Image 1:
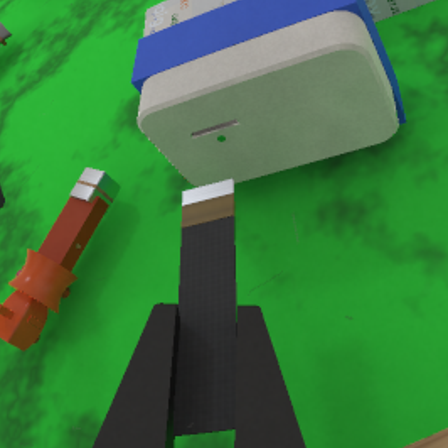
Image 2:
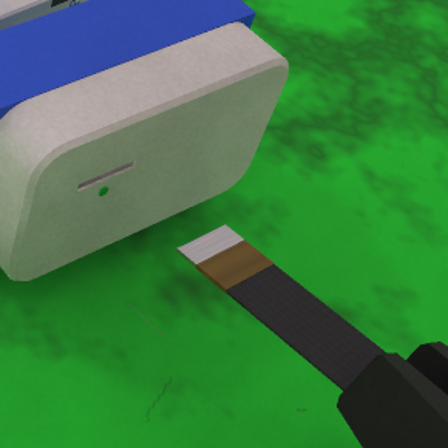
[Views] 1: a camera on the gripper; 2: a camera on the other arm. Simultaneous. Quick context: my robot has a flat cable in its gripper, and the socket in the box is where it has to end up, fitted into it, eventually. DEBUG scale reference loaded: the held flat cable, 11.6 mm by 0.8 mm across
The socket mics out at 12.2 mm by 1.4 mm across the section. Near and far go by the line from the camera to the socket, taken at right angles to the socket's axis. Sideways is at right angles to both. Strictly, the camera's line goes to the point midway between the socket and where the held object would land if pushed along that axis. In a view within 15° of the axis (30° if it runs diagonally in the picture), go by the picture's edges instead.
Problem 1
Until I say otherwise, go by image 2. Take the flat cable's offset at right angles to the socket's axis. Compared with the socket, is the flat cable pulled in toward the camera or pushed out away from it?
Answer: Pulled in
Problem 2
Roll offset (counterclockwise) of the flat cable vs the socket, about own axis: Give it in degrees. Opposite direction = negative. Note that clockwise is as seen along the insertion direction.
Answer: -6
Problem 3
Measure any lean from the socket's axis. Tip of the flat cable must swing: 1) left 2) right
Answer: 2
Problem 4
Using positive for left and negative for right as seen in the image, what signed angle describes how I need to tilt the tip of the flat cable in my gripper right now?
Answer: -7°
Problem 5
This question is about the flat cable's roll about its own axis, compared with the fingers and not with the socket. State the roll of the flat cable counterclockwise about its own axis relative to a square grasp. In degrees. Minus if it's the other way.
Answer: 20
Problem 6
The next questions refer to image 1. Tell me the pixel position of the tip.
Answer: [208, 186]
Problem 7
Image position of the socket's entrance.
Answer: [214, 128]
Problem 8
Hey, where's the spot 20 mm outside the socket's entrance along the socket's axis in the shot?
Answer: [211, 197]
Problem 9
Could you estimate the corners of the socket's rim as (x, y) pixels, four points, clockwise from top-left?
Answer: [190, 134], [235, 120], [238, 123], [193, 137]
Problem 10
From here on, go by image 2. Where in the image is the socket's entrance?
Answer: [107, 175]
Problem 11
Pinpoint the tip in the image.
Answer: [200, 237]
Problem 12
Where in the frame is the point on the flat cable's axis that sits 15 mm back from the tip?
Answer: [276, 299]
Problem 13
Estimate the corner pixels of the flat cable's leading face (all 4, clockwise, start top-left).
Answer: [177, 248], [225, 224], [223, 227], [175, 251]
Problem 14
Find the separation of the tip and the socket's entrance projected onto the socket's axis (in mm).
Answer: 20.2
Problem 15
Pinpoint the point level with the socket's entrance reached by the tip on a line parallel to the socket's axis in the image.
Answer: [120, 154]
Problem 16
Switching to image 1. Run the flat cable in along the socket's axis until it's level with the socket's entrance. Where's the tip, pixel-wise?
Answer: [211, 115]
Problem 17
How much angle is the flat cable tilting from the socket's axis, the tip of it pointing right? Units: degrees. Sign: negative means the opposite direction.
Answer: -2
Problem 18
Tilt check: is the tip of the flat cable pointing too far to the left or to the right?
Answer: left
